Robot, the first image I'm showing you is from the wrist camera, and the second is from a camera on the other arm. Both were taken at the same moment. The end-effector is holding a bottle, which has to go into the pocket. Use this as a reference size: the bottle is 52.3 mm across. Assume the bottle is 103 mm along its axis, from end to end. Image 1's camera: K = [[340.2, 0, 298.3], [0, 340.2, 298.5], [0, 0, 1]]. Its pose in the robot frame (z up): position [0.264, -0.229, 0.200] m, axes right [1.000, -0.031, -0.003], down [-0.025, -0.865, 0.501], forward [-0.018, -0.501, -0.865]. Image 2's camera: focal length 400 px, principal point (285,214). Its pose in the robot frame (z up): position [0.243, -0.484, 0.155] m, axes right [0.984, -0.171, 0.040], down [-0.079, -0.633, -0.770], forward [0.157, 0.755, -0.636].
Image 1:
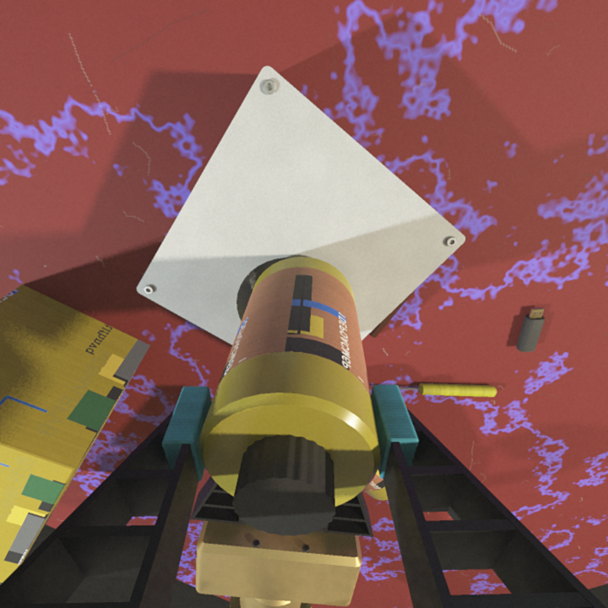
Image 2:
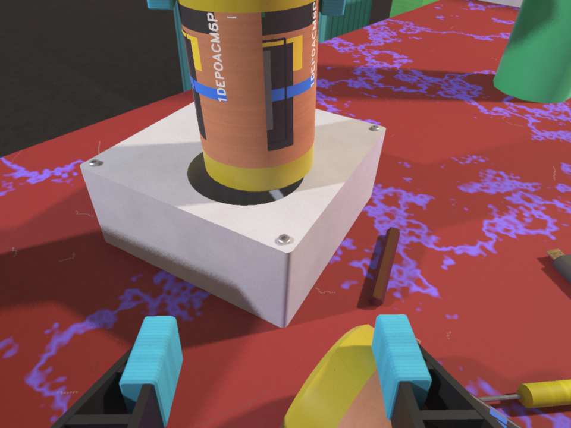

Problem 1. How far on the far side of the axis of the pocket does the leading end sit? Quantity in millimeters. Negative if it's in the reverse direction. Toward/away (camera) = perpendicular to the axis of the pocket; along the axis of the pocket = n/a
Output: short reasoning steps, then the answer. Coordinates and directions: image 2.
Image 2: leading end at (259,162), pocket at (246,169)
Image 1: leading end at (302,302), pocket at (289,306)
Let g be the gap along the axis, d the offset away from image 2's camera, and s the offset to the right in image 2
s ≈ 6.4 mm
In image 2 it looks 3.4 mm out along the axis: 0.84 g + 0.55 d - 0.01 s = 3.4
In image 1 it looks -2.6 mm out along the axis: 0.52 g - 0.85 d + 0.01 s = -2.6
Solving: g = 1.5 mm, d = 4.0 mm
So: 4.0
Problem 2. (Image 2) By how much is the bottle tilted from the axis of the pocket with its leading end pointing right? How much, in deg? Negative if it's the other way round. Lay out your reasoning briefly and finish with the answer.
Leading end at (259,162)
50 mm back along its center line: (253,58)
If it were straight, that would be at (259,58)
The difference has a component of 6.7 px left
At about 2.46 px/mm, that's 6.7 / 2.46 = 2.7 mm
Its tail end leans asin(2.7 / 50) = 3° that way, so its leading end points right
So: 3
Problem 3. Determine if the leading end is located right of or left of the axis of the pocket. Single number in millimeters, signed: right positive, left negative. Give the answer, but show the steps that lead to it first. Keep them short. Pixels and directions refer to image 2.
Leading end at (259,162), pocket at (246,169)
Gap along the axis ≈ 1.5 mm
Pushed straight in, it lands at (259,165)
Its miss has a component of 13.3 px right
Scale that way ≈ 2.07 px/mm
Offset = 13.3 / 2.07 = 6.4 mm
So: 6.4
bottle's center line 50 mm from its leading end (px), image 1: (296,367)
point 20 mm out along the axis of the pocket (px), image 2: (245,132)
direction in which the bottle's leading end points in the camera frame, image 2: [0.01, 0.77, 0.64]
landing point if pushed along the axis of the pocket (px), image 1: (302,300)
